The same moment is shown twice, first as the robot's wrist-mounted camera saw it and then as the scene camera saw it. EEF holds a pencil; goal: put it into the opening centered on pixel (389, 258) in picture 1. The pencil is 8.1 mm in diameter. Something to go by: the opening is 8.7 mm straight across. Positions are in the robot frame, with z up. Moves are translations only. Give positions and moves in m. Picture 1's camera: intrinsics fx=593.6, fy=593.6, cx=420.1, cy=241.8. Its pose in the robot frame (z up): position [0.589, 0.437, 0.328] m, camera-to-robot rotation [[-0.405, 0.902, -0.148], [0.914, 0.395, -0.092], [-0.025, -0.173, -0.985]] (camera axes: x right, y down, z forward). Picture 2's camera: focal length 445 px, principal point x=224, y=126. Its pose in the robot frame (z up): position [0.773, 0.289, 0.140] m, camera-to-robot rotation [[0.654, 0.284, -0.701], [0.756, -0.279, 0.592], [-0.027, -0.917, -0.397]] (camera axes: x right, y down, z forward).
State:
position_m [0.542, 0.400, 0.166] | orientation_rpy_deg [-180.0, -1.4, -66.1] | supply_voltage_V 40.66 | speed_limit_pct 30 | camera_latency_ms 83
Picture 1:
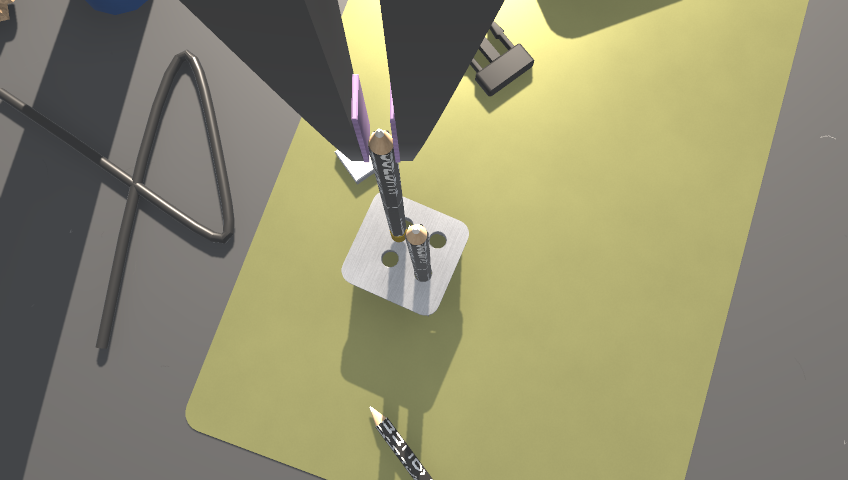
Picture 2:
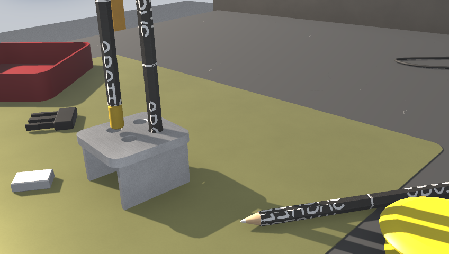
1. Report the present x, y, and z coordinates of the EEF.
[0.542, 0.400, 0.166]

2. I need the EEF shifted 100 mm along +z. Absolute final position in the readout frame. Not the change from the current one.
[0.542, 0.400, 0.266]
